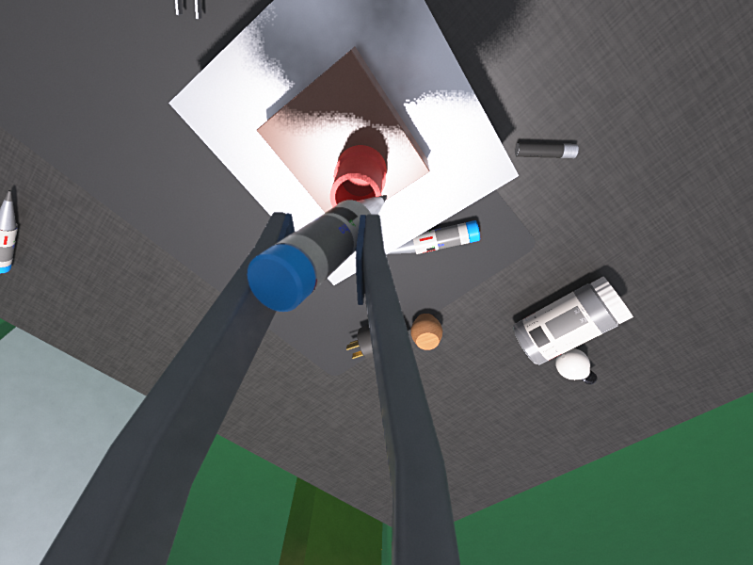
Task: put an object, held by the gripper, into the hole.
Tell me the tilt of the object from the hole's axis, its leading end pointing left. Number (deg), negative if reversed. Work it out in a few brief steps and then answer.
Leading end at (385, 196)
50 mm back along its center line: (339, 232)
If it were straight, that would be at (382, 249)
The difference has a component of 44.9 px left
At about 2.79 px/mm, that's 44.9 / 2.79 = 16.1 mm
Its rear end leans asin(16.1 / 50) = 19° that way, so its leading end points right
Answer: -19

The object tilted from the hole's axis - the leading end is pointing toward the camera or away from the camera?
Away

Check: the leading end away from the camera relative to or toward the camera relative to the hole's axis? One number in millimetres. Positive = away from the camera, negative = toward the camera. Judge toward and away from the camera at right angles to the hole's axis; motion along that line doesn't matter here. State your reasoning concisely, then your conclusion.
Leading end at (385, 196), hole at (355, 198)
Gap along the axis ≈ 18.5 mm
Pushed straight in, it lands at (386, 182)
Its miss has a component of 20.2 px toward the camera
Scale that way ≈ 1.89 px/mm
Offset = 20.2 / 1.89 = 10.7 mm
Answer: -10.7
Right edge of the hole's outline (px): (375, 201)
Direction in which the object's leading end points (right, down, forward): [0.36, -0.43, 0.83]
